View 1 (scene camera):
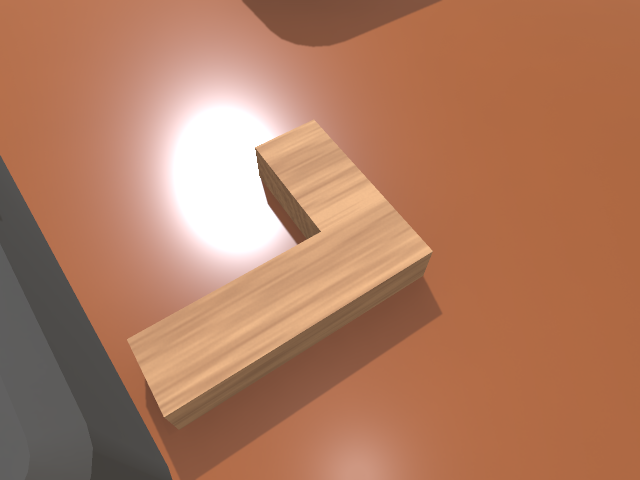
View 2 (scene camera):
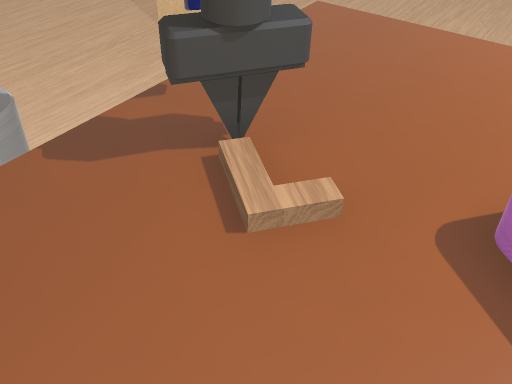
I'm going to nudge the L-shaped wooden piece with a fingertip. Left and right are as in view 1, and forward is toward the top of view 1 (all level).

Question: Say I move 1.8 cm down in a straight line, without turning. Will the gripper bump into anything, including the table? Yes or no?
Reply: Yes
